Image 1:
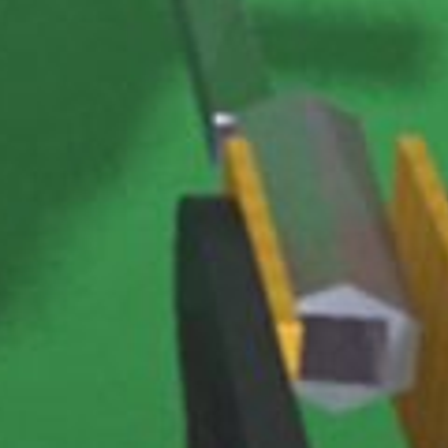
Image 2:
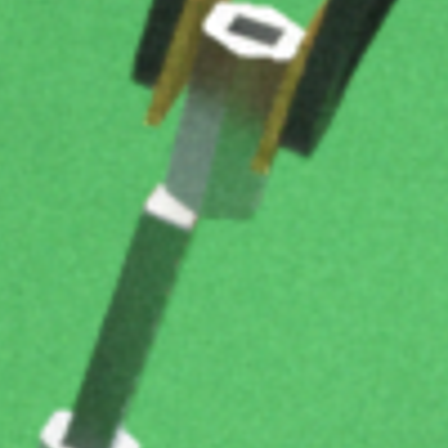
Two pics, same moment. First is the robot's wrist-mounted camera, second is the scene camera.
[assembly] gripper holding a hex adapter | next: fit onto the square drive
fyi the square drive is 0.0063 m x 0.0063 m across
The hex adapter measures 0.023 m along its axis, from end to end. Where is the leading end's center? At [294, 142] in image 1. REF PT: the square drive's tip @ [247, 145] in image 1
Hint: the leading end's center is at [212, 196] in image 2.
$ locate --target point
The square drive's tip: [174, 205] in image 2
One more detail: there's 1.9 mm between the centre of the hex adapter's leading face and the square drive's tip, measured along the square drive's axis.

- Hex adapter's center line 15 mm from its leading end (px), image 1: [321, 269]
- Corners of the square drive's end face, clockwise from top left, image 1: [214, 119], [284, 118], [280, 171], [211, 172]
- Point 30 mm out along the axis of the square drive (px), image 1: [333, 445]
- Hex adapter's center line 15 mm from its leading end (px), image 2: [240, 88]
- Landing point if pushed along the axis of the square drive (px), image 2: [208, 209]
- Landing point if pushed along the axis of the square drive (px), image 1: [289, 127]
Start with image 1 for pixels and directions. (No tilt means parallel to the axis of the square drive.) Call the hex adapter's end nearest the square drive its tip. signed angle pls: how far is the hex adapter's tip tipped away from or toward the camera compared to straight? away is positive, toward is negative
+4.0°
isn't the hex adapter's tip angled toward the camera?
no
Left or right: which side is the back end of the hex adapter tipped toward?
Left
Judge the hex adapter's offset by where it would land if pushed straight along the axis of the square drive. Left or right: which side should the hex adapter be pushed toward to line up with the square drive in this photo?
left
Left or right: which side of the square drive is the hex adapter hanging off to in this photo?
right
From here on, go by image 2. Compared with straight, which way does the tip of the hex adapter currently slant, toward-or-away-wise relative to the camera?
Toward the camera
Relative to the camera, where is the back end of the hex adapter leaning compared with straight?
Away from the camera
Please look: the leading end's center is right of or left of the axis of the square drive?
Right
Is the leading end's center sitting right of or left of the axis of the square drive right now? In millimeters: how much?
3.9 mm right
